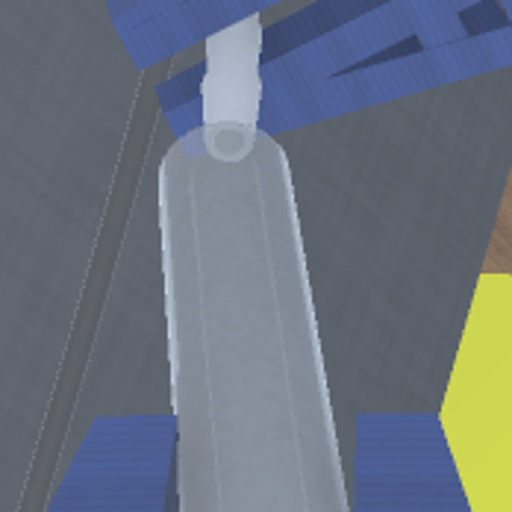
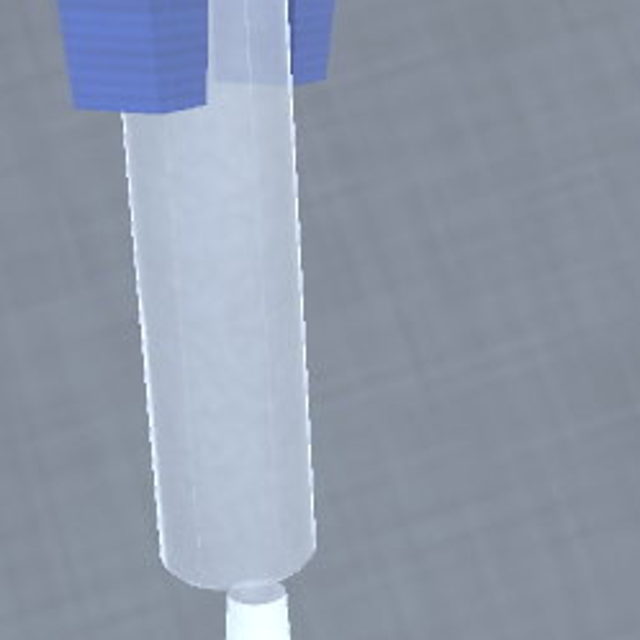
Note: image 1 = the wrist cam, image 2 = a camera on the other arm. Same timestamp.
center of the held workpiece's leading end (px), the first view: (223, 174)
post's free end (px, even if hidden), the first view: (229, 141)
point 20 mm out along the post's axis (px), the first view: (221, 331)
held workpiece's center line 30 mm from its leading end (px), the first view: (261, 491)
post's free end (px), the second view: (256, 591)
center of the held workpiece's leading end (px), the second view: (238, 552)
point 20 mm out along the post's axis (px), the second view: (249, 254)
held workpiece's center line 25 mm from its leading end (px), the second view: (209, 133)
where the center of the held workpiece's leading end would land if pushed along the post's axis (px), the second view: (239, 585)
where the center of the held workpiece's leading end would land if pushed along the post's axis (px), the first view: (224, 157)

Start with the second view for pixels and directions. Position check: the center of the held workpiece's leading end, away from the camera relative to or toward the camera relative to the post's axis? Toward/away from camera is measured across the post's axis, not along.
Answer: away

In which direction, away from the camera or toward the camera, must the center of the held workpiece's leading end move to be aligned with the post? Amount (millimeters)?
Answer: toward, 1 mm

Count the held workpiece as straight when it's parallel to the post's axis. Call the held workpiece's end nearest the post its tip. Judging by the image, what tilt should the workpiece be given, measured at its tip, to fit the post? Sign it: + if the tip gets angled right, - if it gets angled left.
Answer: -2.3°

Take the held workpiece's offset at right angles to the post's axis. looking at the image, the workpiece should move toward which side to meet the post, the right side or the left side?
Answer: the right side

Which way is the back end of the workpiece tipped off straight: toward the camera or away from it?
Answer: The back end is tipped toward the camera.

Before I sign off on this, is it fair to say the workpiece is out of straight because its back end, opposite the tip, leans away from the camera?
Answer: No

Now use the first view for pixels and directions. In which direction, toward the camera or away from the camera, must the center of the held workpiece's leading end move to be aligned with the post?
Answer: toward

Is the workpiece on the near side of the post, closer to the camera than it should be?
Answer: No
